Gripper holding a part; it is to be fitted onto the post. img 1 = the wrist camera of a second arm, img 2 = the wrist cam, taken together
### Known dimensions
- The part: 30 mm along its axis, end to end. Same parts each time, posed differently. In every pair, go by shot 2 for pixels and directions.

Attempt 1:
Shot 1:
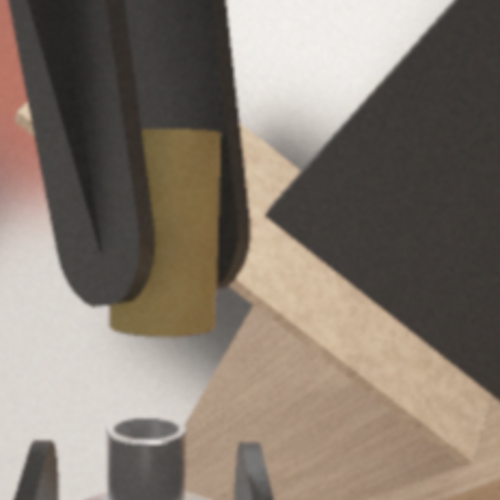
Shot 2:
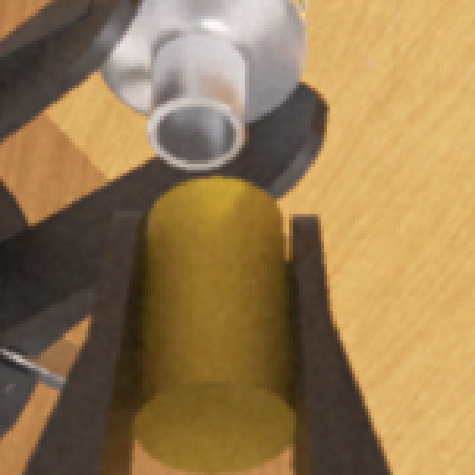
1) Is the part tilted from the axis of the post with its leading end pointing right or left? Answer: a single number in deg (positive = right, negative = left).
-1
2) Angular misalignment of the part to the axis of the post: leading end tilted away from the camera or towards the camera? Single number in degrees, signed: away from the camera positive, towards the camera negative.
2
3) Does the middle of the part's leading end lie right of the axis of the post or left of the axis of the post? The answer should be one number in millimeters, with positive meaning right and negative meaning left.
3

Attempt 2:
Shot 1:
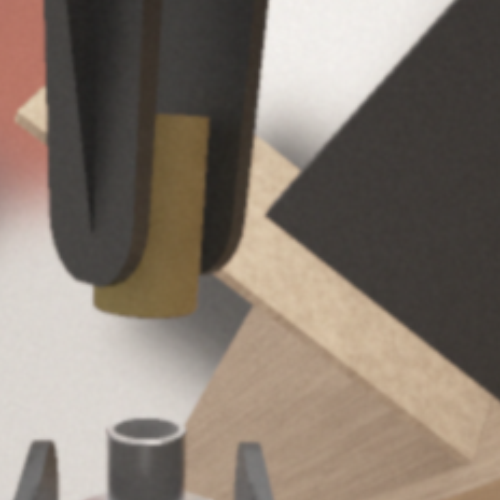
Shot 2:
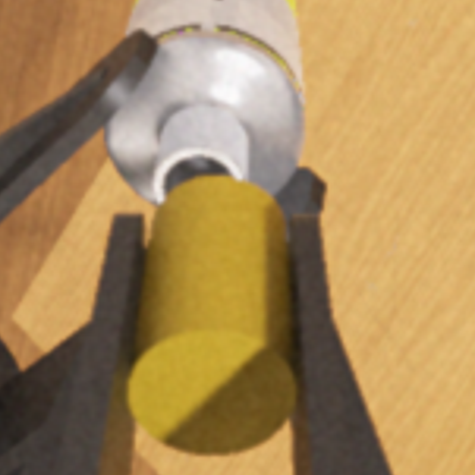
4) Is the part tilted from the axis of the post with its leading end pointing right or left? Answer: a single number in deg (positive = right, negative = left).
-1
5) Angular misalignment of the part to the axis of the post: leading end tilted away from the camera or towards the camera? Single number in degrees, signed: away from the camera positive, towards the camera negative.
-3
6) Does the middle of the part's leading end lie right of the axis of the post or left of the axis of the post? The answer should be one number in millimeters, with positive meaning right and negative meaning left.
3
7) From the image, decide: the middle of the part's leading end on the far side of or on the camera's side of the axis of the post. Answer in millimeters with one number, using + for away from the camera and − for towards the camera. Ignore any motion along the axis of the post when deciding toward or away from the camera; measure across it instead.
-5
